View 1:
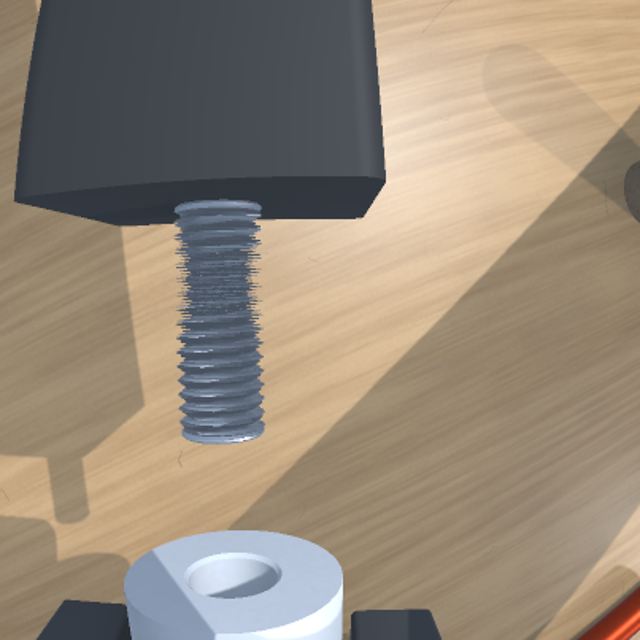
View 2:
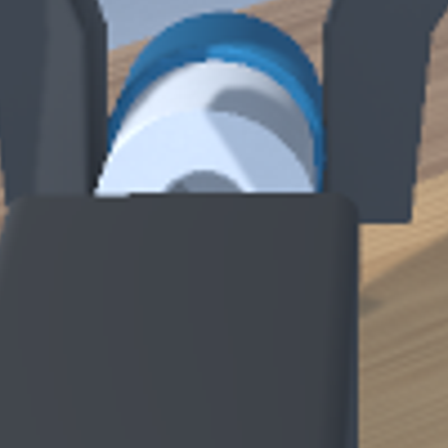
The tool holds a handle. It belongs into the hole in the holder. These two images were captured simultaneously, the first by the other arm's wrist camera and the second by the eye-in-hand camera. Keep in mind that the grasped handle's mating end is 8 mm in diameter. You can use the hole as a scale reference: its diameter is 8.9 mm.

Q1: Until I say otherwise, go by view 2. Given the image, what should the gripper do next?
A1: It's lined up and straight, so slide it straight in.

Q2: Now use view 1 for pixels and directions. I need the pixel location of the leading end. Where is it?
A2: [222, 433]

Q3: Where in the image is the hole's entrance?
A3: [232, 573]

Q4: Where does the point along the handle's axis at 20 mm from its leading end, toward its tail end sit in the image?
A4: [217, 213]

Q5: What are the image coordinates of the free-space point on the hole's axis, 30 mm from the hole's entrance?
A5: [220, 261]

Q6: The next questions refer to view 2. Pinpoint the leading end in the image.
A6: [199, 270]

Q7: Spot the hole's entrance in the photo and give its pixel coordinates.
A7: [204, 218]

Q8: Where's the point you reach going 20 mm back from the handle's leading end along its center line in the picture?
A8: [186, 355]

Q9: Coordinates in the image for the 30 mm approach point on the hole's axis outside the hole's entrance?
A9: [185, 331]

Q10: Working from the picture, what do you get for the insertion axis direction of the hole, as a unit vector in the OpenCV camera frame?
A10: [0.02, -0.36, 0.93]

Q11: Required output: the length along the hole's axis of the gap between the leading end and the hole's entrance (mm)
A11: 14.3

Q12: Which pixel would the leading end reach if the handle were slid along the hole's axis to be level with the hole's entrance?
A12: [207, 221]

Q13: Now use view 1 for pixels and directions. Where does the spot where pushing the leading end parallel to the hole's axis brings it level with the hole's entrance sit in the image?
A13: [230, 572]

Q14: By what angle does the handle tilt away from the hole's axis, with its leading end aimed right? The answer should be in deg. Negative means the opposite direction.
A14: 0

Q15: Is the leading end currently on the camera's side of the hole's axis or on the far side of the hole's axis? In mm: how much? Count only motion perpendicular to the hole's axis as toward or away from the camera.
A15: 0.3 mm to the far side

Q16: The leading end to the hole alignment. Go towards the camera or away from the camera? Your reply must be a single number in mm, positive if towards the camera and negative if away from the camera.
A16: 0.3
